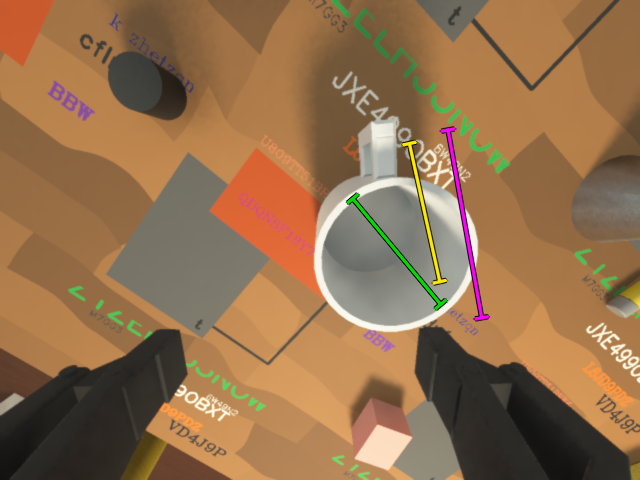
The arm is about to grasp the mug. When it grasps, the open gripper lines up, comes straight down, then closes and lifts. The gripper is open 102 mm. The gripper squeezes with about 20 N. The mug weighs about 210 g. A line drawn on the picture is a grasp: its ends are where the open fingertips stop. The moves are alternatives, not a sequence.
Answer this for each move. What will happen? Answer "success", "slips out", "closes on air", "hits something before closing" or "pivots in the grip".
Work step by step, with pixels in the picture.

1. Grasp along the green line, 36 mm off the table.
Open fingertips: [352, 198] and [440, 304]
Way in: a finger hits the mug at [379, 189].
Answer: hits something before closing

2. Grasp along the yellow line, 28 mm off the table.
Open fingertips: [409, 143] and [439, 281]
Way in: clear.
The fingers overlap it by 52 mm from their tips.
They meet a corner or a slope.
That's too steep for friction to hold.
Answer: slips out
